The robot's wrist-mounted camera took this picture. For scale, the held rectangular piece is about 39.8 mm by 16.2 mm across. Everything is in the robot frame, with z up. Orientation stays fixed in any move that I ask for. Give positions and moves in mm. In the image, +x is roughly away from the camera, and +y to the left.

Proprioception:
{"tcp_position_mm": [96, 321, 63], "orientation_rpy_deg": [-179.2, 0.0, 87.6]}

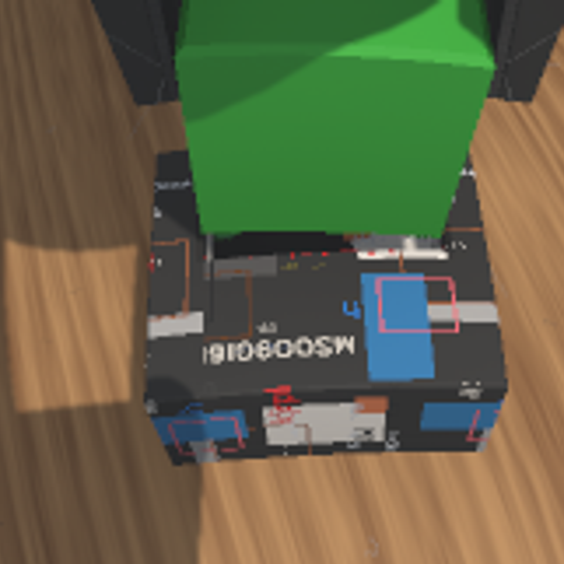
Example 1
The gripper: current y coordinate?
321
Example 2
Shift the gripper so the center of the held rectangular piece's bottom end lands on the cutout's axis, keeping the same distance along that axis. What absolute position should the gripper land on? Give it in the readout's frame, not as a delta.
[95, 321, 63]
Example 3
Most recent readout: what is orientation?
[-179.2, 0.0, 87.6]
